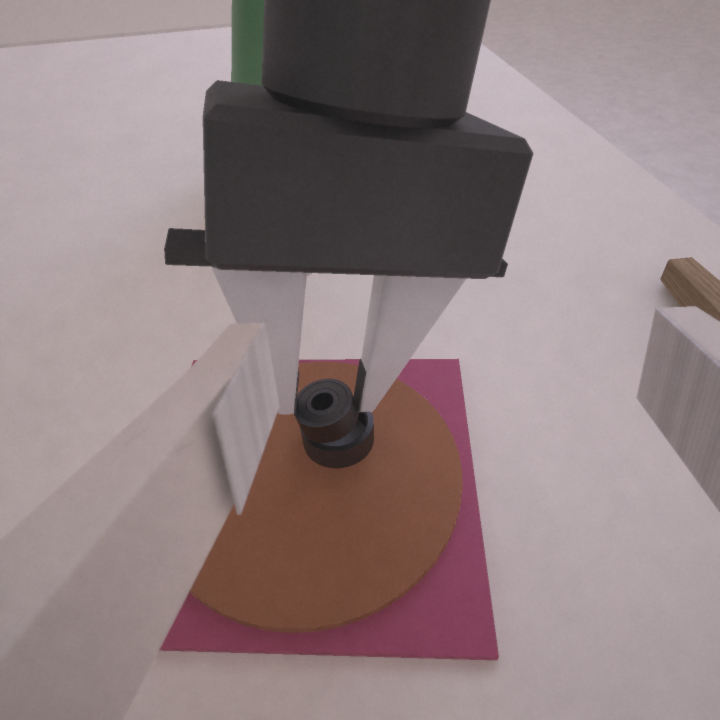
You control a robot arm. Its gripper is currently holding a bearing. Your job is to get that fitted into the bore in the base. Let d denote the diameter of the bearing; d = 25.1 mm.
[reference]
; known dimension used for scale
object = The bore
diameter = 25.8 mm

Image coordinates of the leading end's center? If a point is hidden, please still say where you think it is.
(329, 418)
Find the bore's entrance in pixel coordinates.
(336, 420)
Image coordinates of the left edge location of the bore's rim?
(306, 424)
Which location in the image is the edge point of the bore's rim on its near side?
(339, 444)
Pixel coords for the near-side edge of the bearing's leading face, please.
(332, 442)
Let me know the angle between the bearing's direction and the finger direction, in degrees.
24
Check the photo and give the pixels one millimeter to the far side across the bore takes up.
1.8
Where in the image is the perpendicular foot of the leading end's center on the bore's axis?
(335, 414)
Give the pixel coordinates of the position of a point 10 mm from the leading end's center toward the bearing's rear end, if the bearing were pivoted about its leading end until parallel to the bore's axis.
(326, 402)
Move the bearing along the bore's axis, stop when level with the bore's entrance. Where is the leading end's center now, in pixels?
(329, 424)
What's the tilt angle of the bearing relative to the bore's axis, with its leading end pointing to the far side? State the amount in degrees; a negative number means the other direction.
1
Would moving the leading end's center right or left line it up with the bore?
right
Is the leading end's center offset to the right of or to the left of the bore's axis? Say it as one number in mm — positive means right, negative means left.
-3
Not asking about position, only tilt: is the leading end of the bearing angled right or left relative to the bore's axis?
right
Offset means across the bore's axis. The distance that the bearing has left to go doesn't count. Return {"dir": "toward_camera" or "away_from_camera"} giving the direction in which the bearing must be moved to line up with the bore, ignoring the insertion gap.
{"dir": "away_from_camera"}
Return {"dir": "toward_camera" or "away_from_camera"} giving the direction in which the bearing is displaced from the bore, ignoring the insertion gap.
{"dir": "toward_camera"}
